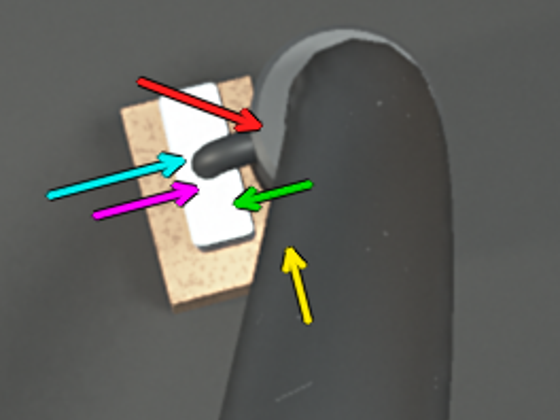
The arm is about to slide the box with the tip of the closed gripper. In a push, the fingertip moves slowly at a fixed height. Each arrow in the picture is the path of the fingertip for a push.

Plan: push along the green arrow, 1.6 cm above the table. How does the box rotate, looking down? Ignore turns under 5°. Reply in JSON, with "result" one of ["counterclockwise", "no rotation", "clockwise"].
{"result": "no rotation"}
